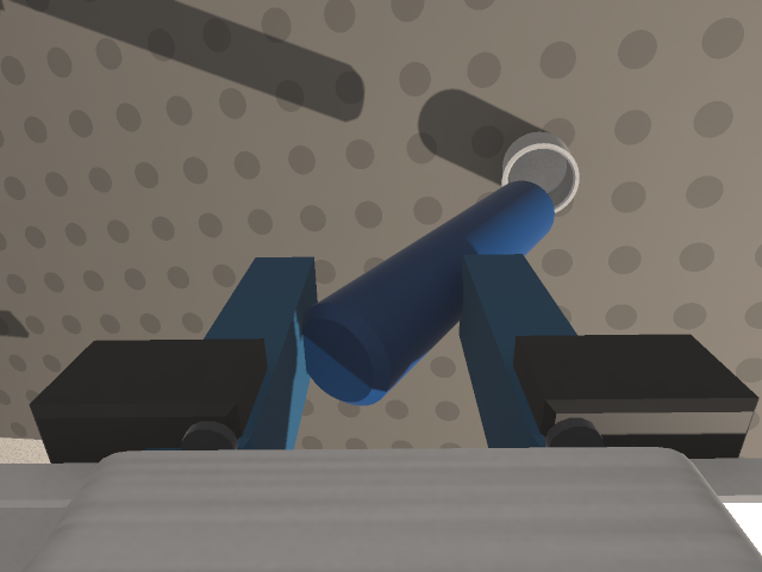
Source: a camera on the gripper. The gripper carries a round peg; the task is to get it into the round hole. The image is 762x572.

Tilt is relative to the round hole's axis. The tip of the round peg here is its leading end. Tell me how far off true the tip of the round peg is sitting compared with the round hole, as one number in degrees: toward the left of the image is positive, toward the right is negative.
-20°
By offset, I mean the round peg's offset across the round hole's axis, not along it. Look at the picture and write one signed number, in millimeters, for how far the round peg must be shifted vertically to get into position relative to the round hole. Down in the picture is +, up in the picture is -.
-4.1 mm
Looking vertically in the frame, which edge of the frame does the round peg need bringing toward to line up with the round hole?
The top edge
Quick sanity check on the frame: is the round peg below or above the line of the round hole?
Below
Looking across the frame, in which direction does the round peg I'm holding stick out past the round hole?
To the left.
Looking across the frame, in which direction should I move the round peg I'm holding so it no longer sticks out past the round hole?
To the right.
